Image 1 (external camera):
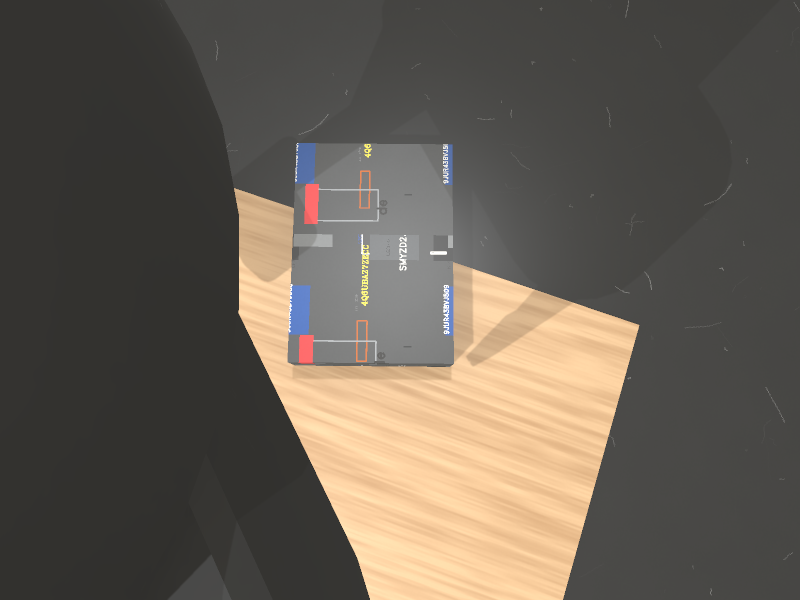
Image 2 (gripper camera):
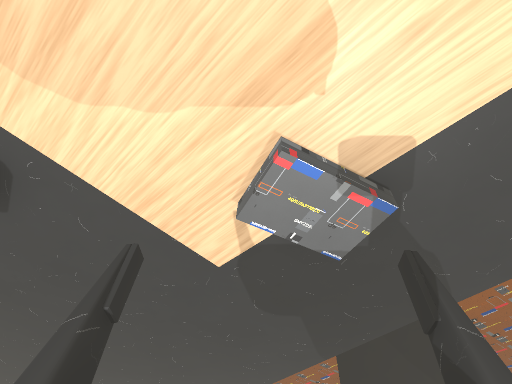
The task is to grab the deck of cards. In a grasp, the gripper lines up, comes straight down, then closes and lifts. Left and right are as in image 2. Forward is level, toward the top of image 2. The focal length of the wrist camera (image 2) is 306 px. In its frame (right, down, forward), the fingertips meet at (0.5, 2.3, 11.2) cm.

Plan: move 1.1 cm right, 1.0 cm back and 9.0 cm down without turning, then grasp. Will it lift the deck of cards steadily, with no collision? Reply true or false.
false
